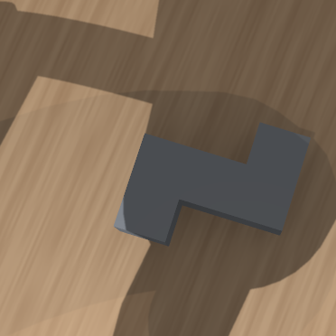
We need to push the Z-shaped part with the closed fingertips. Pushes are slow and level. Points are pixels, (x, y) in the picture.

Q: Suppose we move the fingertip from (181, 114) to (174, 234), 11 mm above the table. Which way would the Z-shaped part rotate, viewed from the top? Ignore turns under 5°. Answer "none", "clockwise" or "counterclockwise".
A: counterclockwise
